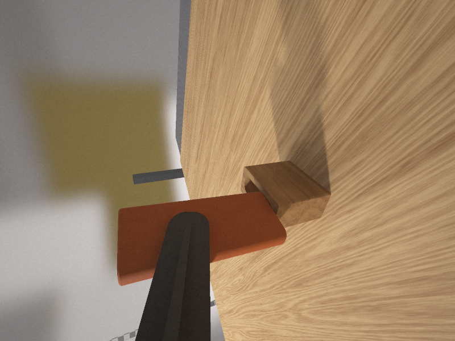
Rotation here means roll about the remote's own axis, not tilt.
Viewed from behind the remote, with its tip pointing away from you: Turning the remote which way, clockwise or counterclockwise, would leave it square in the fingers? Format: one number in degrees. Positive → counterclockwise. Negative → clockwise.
9
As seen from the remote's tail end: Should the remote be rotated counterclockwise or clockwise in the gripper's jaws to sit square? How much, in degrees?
9° counterclockwise
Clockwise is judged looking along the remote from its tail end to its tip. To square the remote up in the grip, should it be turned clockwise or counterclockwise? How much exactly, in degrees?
9° counterclockwise
